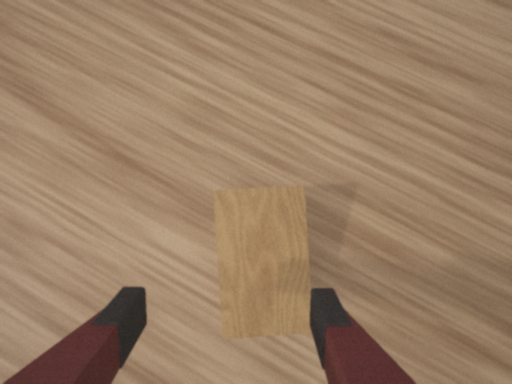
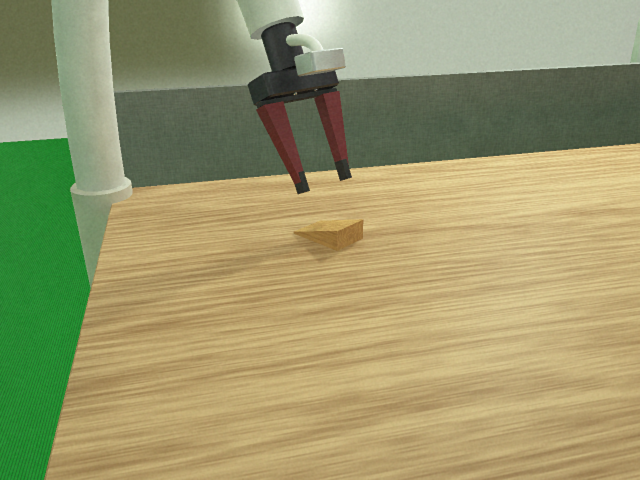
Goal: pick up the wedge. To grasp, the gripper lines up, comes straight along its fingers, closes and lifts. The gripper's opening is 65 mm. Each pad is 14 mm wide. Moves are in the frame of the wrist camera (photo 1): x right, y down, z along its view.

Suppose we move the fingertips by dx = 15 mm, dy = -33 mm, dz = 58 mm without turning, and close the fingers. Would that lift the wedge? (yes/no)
yes
